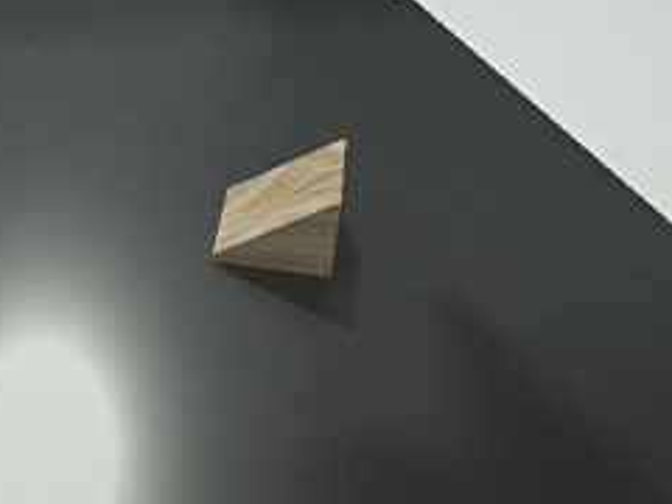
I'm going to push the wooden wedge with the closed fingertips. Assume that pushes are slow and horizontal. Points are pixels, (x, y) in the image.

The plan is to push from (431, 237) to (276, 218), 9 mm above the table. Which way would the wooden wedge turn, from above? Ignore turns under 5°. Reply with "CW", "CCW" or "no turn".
CW
